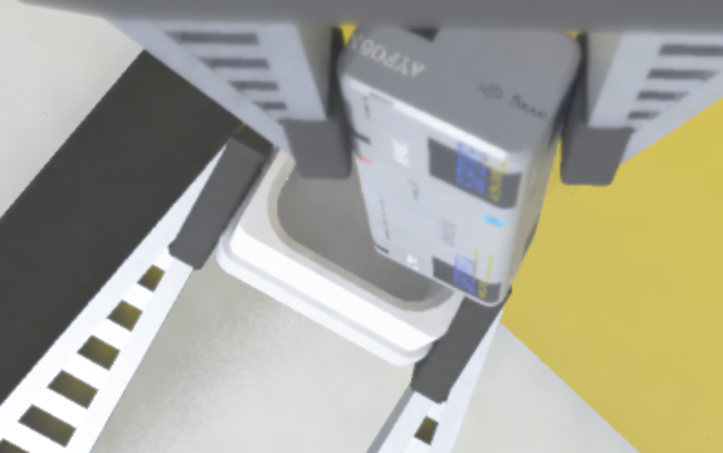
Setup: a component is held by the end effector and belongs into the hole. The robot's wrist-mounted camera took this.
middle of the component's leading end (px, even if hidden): (454, 236)
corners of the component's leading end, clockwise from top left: (414, 168), (534, 226), (495, 306), (373, 246)
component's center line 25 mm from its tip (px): (455, 189)
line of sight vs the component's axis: 12.5 degrees
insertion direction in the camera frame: [-0.23, 0.27, 0.94]
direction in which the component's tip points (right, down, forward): [-0.02, 0.32, 0.95]
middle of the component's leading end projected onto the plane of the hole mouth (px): (448, 241)
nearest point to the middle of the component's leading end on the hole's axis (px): (387, 199)
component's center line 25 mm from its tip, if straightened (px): (500, 200)
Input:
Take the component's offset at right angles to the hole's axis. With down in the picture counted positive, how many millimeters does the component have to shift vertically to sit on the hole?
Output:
-4.6 mm
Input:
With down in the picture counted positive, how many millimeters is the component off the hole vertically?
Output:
4.6 mm
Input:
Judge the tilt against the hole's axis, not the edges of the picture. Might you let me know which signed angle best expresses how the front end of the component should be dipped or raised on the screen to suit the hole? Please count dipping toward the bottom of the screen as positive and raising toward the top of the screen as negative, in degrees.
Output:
-2.6°
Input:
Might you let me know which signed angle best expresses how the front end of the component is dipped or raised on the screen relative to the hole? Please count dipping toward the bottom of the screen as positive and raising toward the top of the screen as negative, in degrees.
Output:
+2.6°
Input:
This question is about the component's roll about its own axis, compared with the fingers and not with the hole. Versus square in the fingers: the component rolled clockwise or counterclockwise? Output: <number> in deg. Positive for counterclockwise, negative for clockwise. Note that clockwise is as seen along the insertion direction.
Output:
-25.1
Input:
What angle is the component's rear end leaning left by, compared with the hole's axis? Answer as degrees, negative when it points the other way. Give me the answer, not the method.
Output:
12.2
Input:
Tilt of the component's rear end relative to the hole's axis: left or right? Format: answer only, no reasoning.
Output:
left
